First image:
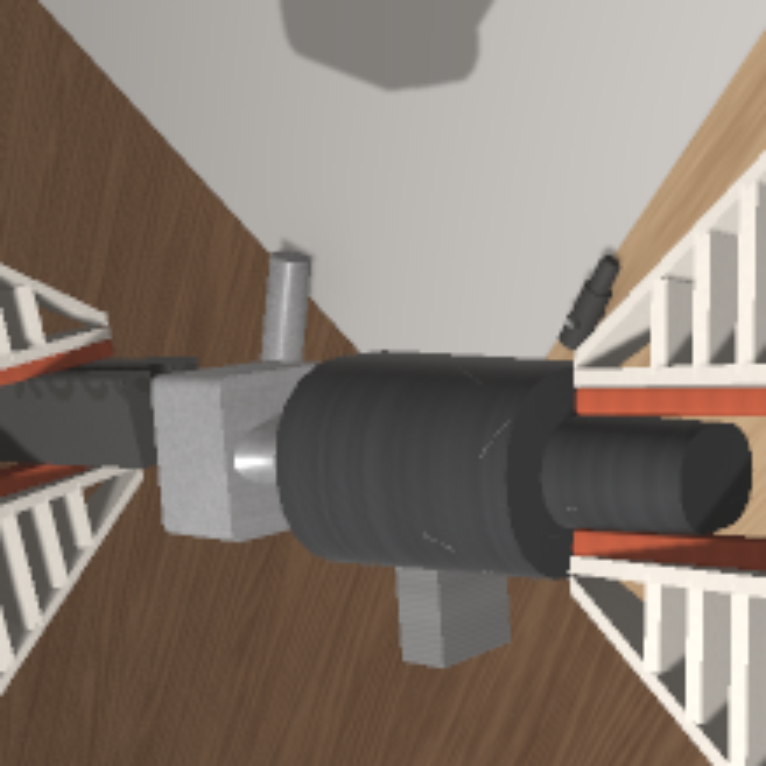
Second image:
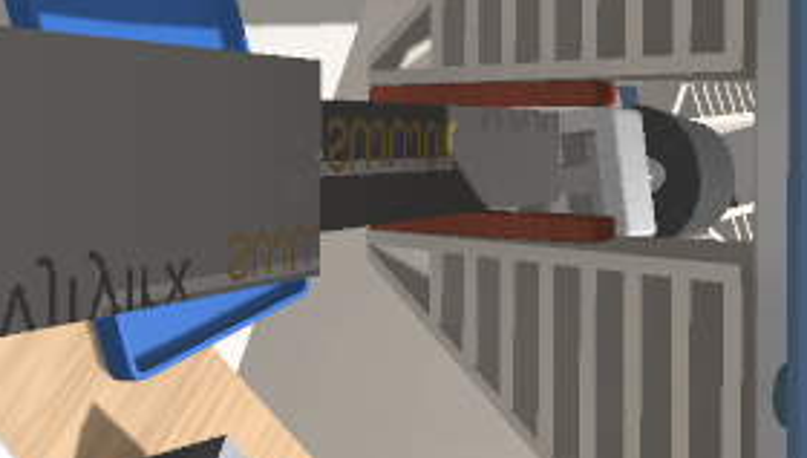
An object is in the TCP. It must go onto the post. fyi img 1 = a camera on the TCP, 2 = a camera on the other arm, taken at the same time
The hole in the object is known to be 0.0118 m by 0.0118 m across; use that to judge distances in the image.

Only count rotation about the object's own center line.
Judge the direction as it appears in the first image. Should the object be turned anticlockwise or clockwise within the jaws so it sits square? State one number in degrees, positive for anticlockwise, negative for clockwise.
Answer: -9
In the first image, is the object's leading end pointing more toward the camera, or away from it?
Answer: away
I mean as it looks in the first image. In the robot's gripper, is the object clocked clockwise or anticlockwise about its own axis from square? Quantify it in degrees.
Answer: 9 degrees anticlockwise
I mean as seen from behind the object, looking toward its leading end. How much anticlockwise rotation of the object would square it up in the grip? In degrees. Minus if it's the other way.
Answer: -9
